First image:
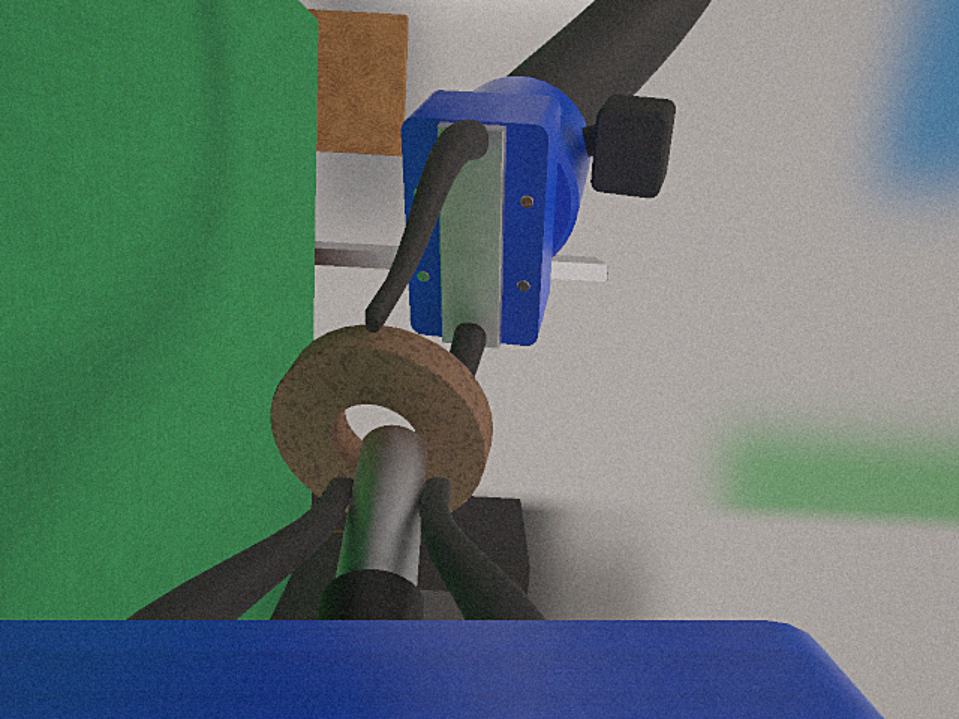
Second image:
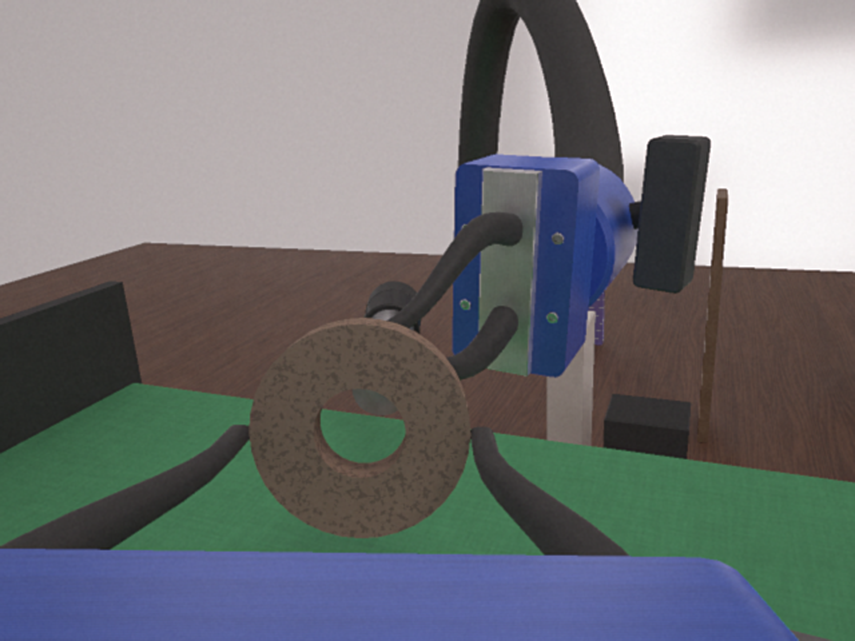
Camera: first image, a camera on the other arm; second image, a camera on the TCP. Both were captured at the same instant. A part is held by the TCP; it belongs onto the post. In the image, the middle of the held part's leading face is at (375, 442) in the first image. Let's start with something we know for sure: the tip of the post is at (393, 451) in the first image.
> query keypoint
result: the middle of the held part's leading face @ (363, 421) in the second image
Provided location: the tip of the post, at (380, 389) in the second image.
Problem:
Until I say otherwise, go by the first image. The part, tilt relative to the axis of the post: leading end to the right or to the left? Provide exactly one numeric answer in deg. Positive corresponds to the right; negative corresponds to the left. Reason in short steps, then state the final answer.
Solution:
Leading end at (375, 442)
10 mm back along its center line: (387, 418)
If it were straight, that would be at (379, 417)
The difference has a component of 7.5 px to the right
At about 3.91 px/mm, that's 7.5 / 3.91 = 1.9 mm
Its tail end leans asin(1.9 / 10) = 11° that way, so its leading end points to the left
Answer: -11
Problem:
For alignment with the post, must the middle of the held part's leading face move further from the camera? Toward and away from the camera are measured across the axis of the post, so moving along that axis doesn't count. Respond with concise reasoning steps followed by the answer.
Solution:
The first image: leading end at (375, 442), post at (393, 451)
The second image: leading end at (363, 421), post at (380, 389)
Let g be the gap along the axis, d the offset away from the first image's camera, and s the offset to the right in the first image
s ≈ -4.5 mm
In the first image it looks 1.6 mm out along the axis: 0.64 g - 0.76 d - 0.01 s = 1.6
In the second image it looks -3.0 mm across the axis (right is positive): -0.94 d - 0.34 s = -3.0
Solving: g = 8.2 mm, d = 4.8 mm
Answer: No
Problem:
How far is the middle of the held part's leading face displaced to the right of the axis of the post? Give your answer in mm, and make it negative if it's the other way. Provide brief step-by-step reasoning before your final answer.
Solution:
Leading end at (375, 442), post at (393, 451)
Gap along the axis ≈ 8.2 mm
Pushed straight on, it lands at (372, 464)
Its miss has a component of 19.2 px to the left
Scale that way ≈ 4.26 px/mm
Offset = 19.2 / 4.26 = 4.5 mm
Answer: -4.5
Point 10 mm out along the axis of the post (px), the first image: (396, 425)
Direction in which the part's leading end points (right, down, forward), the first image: [-0.19, 0.53, -0.83]
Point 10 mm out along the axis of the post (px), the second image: (377, 406)
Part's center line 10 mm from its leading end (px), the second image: (359, 433)
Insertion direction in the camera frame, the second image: [0.02, -0.34, 0.94]
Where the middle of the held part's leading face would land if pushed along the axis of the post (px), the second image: (366, 406)
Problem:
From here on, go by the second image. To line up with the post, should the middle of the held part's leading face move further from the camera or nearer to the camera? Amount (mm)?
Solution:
5.9 mm nearer
